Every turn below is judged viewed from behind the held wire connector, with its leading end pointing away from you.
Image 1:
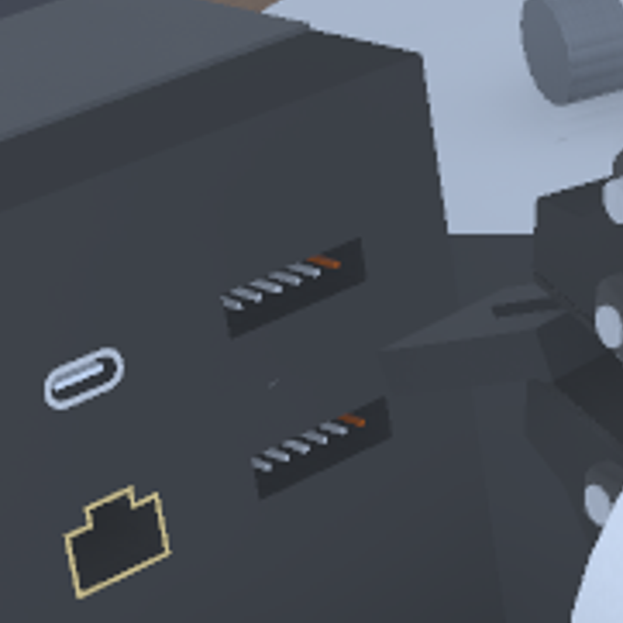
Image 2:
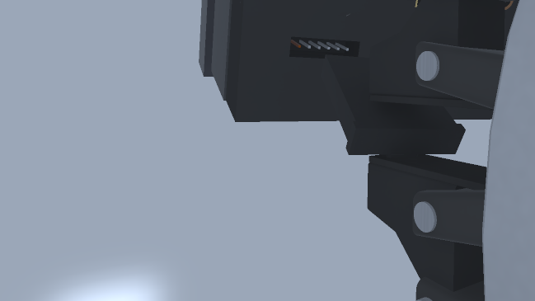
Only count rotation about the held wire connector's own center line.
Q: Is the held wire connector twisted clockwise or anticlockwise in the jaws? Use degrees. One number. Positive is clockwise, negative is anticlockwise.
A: 2
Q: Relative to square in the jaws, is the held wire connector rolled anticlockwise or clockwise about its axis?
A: clockwise
